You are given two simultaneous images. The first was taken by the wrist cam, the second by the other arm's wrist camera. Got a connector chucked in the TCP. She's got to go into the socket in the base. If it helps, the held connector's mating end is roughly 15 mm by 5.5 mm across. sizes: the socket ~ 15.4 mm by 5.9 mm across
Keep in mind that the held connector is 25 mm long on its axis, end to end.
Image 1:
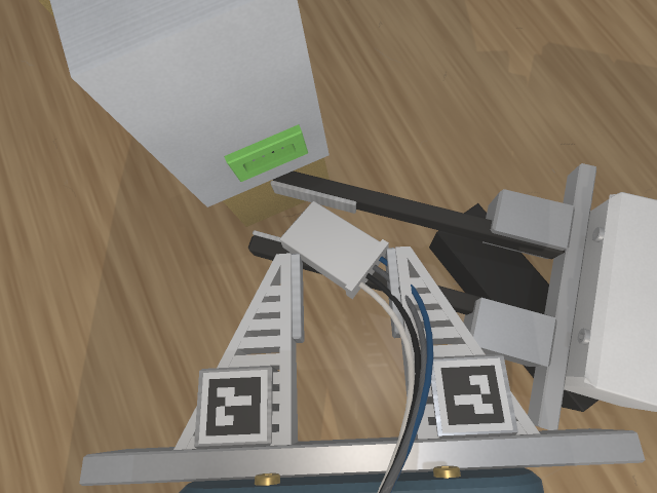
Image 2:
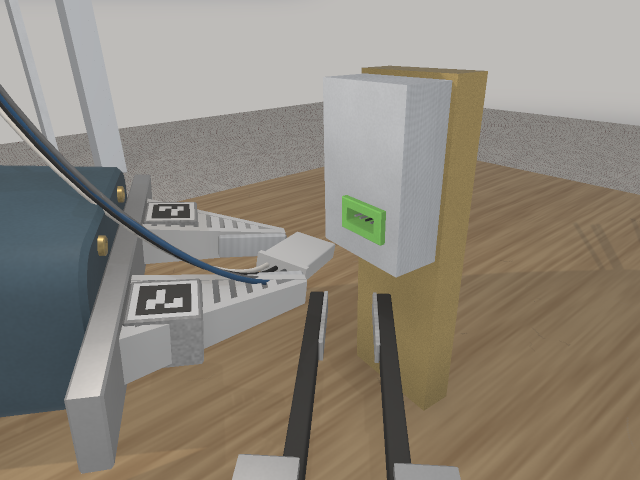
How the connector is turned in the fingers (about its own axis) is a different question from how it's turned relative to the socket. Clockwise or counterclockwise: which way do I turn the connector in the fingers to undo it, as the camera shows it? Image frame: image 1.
clockwise

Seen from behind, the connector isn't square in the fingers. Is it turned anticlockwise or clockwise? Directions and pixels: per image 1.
anticlockwise

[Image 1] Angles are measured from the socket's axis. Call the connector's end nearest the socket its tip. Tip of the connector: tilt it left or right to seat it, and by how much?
Right by 31°

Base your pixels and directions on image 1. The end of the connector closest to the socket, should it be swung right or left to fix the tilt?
It should be swung right.

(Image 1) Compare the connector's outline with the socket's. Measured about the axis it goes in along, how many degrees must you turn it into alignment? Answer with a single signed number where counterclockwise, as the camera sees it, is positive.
+7 degrees

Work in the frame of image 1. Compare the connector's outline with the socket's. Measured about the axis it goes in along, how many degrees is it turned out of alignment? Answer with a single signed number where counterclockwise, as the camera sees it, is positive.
-7 degrees

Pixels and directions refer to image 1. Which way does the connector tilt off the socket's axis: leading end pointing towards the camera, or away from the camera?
Away

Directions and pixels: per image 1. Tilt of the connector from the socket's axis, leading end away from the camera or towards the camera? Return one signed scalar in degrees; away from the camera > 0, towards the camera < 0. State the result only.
8

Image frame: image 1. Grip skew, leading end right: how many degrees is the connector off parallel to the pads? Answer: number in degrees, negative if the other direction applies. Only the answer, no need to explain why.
-50

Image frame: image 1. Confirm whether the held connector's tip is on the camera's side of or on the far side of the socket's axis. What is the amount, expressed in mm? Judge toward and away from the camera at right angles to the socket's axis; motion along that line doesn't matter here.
4.1 mm to the far side

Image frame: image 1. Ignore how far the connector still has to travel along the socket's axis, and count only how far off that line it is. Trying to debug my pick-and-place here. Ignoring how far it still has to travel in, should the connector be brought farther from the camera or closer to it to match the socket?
Closer

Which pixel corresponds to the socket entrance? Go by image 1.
(270, 158)

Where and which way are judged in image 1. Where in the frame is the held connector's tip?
(297, 223)

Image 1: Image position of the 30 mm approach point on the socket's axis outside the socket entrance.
(308, 251)

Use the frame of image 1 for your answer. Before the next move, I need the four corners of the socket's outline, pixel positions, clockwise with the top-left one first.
(242, 164), (293, 142), (296, 152), (248, 173)

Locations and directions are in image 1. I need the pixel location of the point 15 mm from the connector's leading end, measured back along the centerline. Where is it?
(340, 251)

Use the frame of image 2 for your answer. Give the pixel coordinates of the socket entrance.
(359, 220)

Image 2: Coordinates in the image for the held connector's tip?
(314, 244)

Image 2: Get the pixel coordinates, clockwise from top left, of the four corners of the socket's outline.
(346, 206), (373, 219), (373, 234), (346, 221)

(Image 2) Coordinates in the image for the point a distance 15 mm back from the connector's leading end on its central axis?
(295, 258)

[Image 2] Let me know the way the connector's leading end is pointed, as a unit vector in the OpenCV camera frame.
[0.41, -0.29, 0.87]

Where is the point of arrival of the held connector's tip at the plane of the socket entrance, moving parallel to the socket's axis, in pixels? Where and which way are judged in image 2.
(359, 230)

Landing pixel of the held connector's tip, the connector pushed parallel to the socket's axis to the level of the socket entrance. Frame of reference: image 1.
(273, 165)

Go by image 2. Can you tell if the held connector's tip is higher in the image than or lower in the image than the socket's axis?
Lower

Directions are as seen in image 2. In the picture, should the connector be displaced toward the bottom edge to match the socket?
No
